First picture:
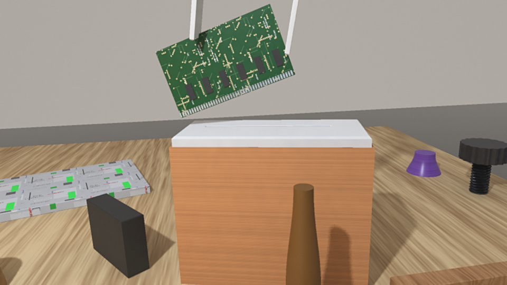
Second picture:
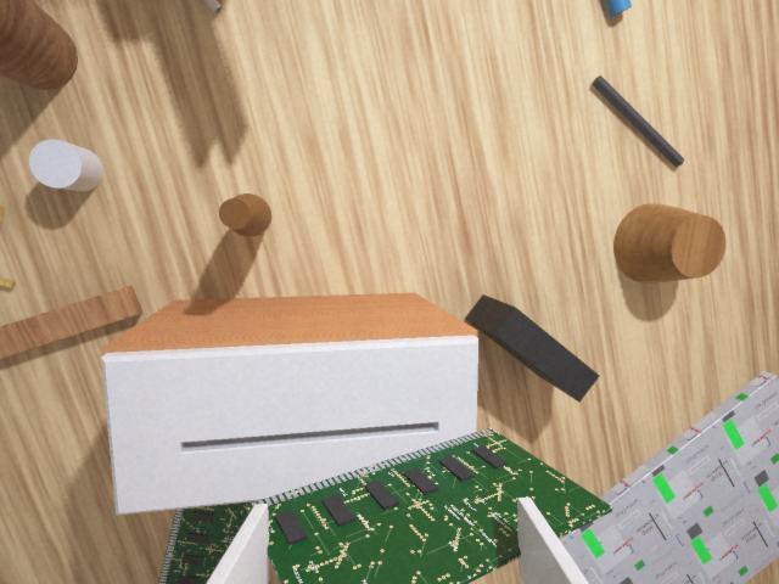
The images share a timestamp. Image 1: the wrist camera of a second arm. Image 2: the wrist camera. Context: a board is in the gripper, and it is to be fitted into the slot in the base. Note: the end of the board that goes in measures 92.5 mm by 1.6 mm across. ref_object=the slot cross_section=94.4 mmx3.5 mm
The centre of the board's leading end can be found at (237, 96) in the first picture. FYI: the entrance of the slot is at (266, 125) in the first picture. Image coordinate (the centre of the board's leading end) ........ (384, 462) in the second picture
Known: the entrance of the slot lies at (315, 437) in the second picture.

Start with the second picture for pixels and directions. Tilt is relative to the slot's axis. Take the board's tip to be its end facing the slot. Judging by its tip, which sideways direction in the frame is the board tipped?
Left

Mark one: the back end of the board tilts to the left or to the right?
right

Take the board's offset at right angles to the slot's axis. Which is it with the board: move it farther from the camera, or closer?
Move it closer to the camera, 5 mm.

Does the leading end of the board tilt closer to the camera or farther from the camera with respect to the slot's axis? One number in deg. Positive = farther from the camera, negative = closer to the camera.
-9

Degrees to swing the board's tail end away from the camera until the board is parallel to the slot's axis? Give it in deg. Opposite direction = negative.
-9

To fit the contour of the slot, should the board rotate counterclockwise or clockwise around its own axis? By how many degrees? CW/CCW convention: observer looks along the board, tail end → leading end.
clockwise, 1°

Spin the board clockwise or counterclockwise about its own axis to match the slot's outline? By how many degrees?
clockwise, 1°
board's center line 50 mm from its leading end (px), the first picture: (212, 33)
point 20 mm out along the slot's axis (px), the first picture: (266, 99)
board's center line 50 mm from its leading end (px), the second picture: (482, 560)
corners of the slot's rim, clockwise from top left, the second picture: (182, 443), (436, 422), (436, 431), (182, 452)
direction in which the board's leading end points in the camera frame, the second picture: [-0.50, -0.22, 0.84]
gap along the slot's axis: 22 mm
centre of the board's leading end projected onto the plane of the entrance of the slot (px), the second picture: (374, 435)
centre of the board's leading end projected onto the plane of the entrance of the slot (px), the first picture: (238, 125)

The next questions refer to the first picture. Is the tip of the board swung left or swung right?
It's swung right.

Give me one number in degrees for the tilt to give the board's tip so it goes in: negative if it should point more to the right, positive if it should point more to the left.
+19°
